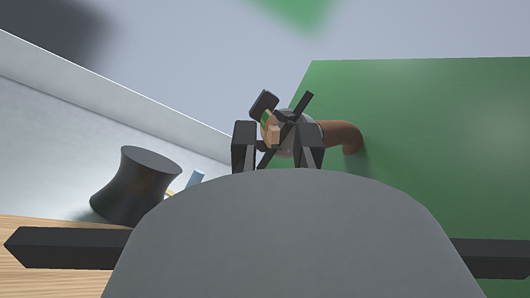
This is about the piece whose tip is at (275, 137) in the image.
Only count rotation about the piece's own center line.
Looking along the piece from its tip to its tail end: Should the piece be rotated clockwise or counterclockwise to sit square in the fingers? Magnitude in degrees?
30 degrees clockwise

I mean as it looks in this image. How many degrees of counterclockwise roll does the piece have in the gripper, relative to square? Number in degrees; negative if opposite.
30

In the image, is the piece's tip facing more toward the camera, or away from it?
Toward

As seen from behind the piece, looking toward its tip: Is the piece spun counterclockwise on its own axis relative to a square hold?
No
